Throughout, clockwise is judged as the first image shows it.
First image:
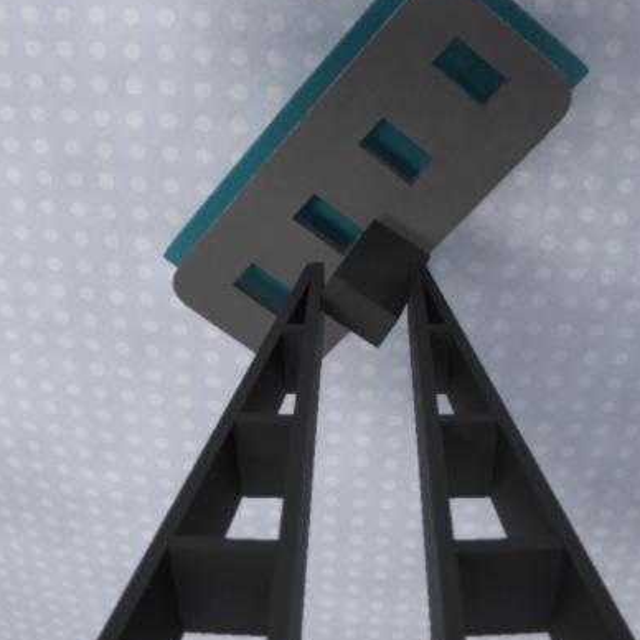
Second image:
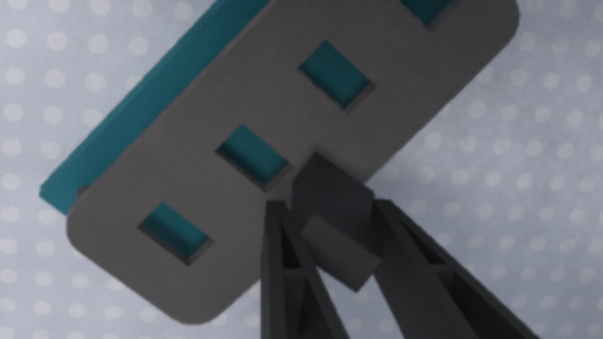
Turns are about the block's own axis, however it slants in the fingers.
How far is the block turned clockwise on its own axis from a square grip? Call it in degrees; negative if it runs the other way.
+31
